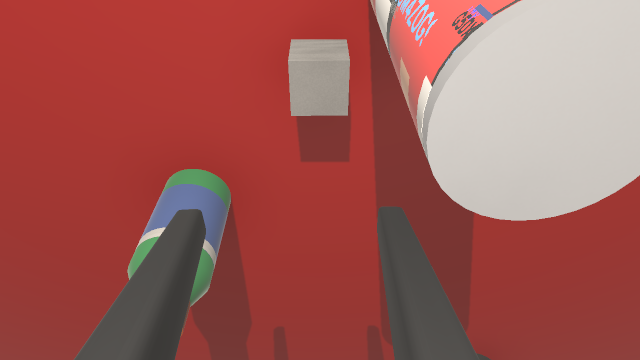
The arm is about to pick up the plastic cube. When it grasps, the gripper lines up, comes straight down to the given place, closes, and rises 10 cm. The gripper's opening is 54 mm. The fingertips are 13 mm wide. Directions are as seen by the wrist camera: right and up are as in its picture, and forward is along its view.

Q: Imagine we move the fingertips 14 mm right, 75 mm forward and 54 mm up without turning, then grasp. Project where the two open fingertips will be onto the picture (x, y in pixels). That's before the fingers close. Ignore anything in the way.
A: [275, 96] and [386, 94]

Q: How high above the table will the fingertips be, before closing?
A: 20 mm

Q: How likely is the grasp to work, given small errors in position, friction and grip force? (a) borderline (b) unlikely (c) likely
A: c

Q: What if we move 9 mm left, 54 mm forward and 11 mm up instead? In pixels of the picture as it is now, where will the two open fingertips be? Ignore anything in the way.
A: [216, 183] and [339, 181]

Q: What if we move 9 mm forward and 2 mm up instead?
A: [211, 213] and [373, 210]
